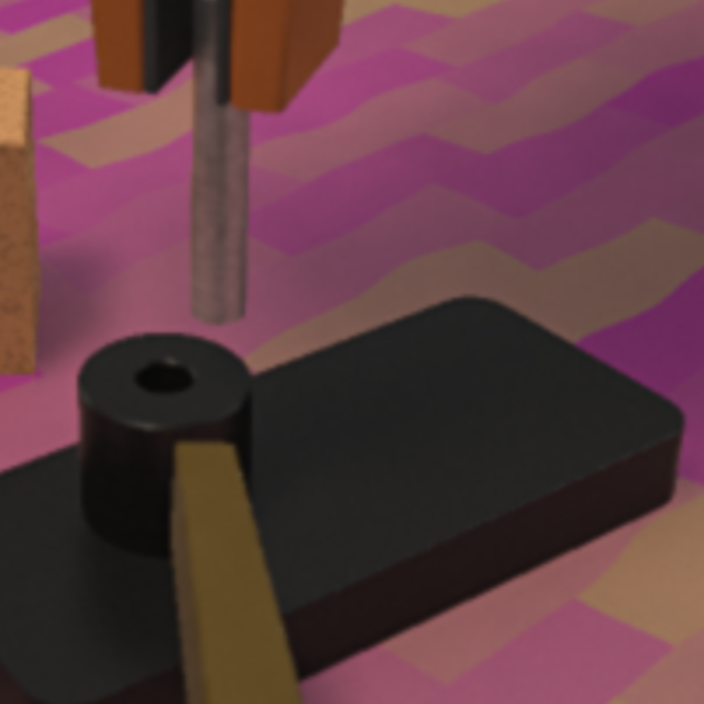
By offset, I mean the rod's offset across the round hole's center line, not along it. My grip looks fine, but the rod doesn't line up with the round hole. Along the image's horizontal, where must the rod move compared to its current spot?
To the left of it.
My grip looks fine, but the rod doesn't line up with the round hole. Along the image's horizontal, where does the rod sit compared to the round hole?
To the right of it.
